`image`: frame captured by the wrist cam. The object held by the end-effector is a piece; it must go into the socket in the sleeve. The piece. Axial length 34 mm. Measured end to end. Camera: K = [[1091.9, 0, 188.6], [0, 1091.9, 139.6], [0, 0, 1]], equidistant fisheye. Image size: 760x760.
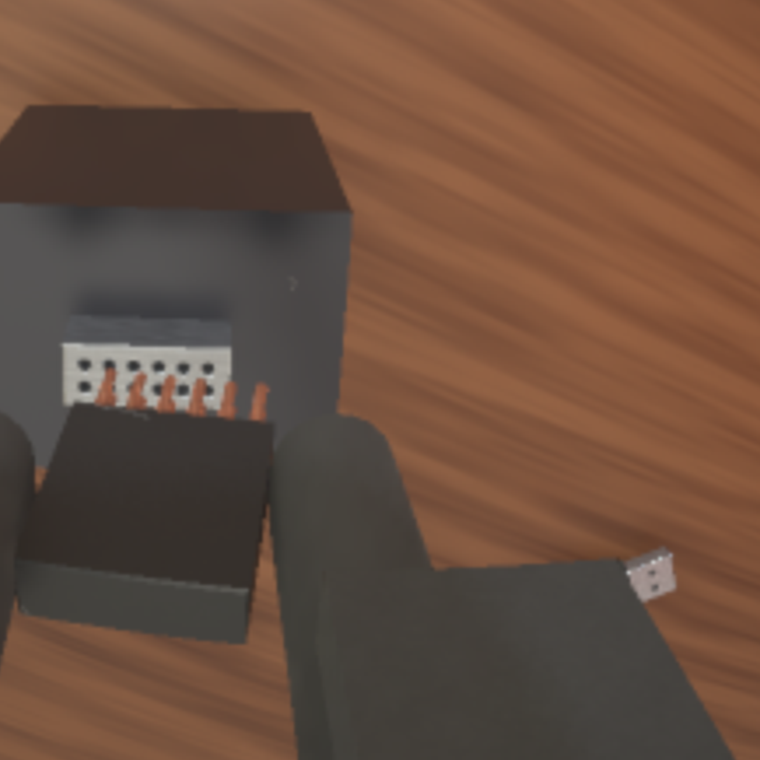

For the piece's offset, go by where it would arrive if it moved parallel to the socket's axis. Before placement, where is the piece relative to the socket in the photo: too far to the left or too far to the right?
It's too far to the right.
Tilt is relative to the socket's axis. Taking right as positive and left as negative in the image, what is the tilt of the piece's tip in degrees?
7°
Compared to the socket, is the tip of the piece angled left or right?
Right.
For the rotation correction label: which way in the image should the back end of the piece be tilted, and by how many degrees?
Right, 7°
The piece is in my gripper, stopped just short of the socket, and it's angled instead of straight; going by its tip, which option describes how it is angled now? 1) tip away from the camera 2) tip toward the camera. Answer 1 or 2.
2
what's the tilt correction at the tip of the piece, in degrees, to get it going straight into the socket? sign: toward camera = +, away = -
-11°
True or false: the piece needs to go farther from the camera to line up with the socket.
True
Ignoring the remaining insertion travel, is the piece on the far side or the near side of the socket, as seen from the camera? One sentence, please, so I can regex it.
It is on the near side.
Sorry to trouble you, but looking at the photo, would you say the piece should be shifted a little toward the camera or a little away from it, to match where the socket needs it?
away
